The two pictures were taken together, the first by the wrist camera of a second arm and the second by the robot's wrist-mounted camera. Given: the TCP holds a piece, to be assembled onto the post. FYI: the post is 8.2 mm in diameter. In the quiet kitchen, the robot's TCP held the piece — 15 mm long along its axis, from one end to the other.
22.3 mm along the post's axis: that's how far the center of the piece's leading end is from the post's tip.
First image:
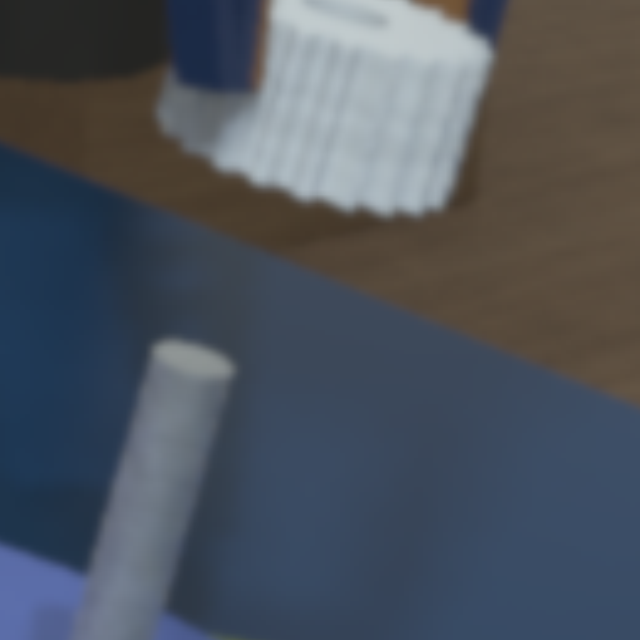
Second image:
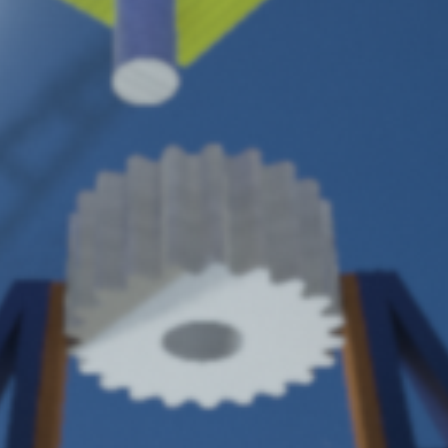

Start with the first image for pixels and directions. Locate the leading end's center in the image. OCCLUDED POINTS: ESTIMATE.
(302, 154)
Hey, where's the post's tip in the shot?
(193, 359)
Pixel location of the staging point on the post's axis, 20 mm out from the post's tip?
(248, 173)
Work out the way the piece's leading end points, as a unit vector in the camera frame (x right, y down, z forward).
[-0.27, 0.94, 0.20]
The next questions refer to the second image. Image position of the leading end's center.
(199, 227)
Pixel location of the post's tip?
(145, 82)
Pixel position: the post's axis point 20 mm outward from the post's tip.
(144, 208)
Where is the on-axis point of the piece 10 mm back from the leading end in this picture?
(201, 300)
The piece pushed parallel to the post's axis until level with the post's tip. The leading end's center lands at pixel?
(195, 86)
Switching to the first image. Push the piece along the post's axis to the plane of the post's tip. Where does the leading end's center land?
(242, 359)
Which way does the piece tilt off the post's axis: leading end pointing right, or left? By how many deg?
0.0 degrees
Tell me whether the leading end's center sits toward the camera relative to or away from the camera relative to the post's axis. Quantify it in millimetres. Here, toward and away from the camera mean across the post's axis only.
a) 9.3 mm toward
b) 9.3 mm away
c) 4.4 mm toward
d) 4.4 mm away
d
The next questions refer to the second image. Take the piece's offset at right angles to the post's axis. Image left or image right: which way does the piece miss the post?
Image right
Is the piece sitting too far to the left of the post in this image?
No
